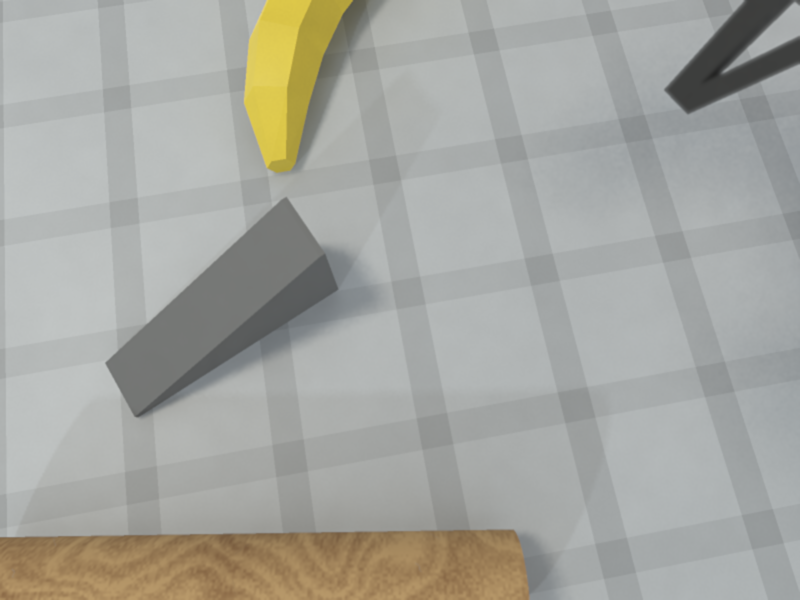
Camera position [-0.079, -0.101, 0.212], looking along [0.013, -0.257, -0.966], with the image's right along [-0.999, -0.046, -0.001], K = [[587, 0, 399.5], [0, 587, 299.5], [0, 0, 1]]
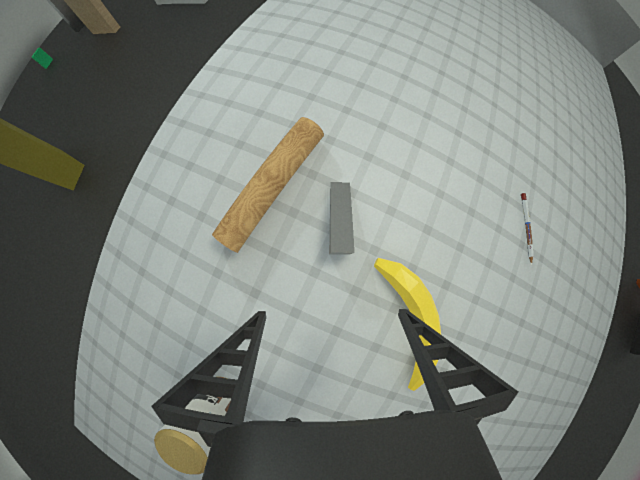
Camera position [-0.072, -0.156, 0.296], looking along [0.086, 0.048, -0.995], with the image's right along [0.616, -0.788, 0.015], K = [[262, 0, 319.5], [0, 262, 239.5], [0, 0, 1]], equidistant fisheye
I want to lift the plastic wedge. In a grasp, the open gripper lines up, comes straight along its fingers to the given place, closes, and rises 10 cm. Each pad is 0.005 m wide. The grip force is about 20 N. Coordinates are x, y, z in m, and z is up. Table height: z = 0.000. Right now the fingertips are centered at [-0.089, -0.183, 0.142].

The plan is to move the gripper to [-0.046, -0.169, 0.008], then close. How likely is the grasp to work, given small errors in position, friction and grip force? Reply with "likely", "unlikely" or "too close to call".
too close to call

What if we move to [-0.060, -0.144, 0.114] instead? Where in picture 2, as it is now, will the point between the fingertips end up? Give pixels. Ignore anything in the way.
[313, 241]

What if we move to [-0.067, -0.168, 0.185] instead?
[345, 272]

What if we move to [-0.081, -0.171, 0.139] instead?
[326, 292]

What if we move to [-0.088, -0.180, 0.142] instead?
[331, 310]

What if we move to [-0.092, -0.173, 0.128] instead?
[317, 305]

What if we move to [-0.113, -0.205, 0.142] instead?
[337, 365]

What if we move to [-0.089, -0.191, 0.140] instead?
[344, 321]

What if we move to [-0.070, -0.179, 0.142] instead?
[348, 285]
